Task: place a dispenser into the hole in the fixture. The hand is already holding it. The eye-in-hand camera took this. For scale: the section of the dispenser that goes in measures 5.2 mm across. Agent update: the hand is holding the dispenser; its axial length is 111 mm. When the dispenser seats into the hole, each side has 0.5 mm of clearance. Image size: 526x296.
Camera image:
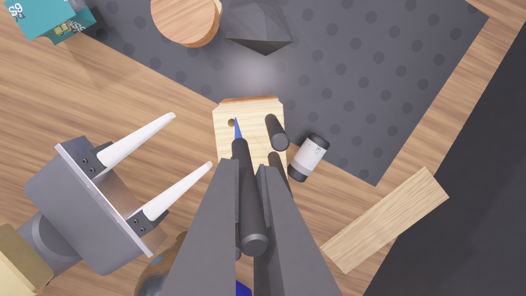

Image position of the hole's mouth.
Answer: [232, 122]
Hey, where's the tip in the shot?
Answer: [235, 117]
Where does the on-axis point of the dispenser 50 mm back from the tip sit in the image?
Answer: [240, 151]
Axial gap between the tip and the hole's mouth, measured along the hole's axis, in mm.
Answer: Unclear when looking along the axis: about 4 to 24 mm. A look from the side would help.
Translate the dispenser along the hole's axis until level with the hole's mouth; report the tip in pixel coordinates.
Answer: [236, 116]
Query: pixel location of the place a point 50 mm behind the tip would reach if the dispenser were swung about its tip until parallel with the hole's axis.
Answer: [228, 133]
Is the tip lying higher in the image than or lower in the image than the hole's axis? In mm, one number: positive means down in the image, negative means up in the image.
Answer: -5
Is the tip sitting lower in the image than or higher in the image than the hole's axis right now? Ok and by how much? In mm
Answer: higher, 5 mm
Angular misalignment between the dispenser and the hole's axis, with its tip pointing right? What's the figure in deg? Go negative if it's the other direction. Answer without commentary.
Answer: -6
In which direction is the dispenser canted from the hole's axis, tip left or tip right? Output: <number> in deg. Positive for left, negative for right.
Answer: 6
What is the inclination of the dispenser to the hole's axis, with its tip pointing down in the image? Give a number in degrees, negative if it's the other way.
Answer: -11
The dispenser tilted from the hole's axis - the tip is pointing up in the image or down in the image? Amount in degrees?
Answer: up, 11 deg
